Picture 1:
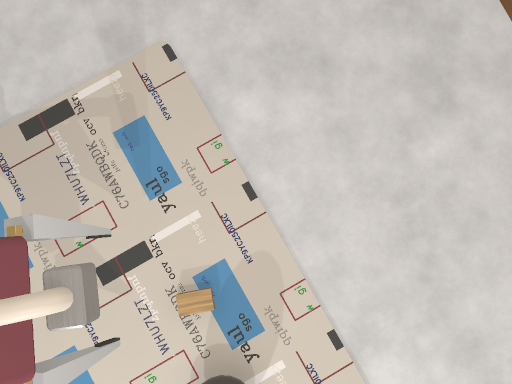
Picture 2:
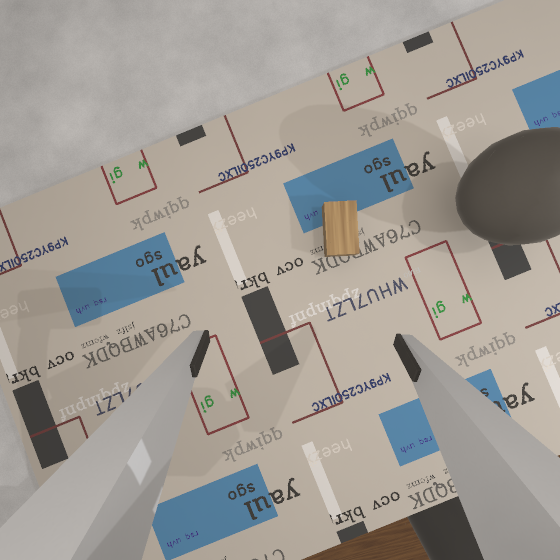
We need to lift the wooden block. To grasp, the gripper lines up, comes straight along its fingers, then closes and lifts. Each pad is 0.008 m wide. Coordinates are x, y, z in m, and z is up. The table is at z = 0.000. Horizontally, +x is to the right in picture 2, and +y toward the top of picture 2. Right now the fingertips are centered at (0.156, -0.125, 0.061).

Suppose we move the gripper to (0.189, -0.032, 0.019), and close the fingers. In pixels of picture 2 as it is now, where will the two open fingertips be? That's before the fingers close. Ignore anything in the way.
(275, 185) and (415, 187)

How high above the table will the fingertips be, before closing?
0.019 m

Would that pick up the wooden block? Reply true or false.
false

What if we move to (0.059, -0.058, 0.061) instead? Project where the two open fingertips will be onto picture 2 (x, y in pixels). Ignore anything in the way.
(24, 204) and (204, 206)
